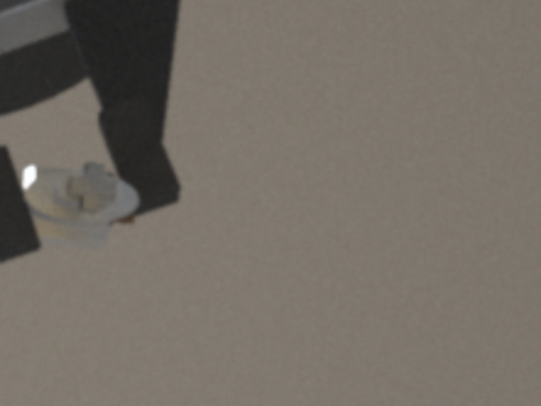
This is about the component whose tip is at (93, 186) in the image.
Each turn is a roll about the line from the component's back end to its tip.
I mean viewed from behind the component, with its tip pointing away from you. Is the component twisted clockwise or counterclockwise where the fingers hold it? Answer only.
Counterclockwise
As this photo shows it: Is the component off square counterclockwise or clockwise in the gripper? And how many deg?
Clockwise, 24°
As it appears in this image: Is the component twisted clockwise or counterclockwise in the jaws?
Clockwise
